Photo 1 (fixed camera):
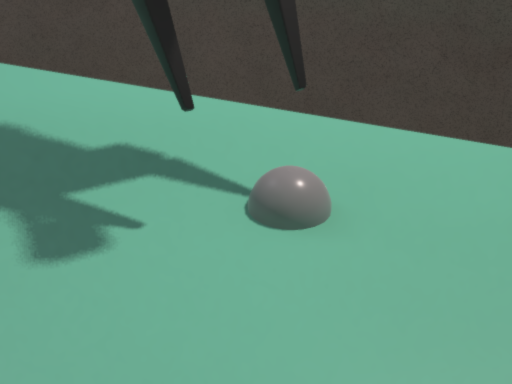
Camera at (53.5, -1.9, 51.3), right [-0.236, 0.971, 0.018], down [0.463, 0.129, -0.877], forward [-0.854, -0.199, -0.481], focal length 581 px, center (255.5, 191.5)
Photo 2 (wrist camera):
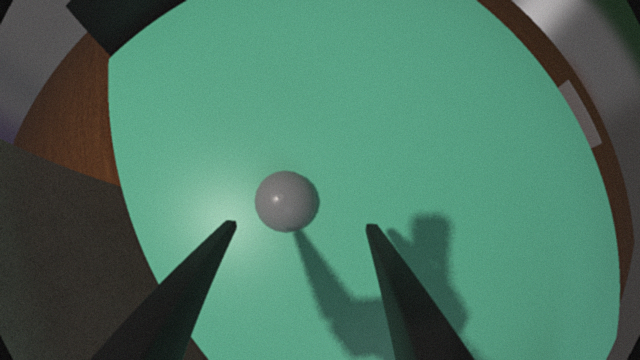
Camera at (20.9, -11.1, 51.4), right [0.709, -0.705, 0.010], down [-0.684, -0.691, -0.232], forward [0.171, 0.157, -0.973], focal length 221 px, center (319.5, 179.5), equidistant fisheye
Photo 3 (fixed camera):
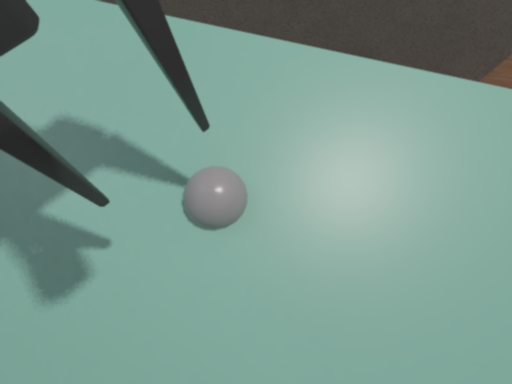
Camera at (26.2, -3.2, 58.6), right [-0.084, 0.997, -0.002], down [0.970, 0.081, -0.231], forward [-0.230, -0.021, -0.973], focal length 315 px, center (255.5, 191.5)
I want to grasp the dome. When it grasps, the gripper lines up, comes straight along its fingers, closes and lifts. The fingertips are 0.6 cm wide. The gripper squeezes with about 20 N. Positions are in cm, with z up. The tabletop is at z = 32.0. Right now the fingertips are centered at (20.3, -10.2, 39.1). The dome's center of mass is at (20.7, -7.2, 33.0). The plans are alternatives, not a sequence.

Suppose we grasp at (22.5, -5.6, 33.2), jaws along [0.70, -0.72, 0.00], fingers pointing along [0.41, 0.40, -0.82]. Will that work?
No

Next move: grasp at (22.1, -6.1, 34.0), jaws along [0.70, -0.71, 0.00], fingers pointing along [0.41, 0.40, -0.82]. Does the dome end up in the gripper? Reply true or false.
false
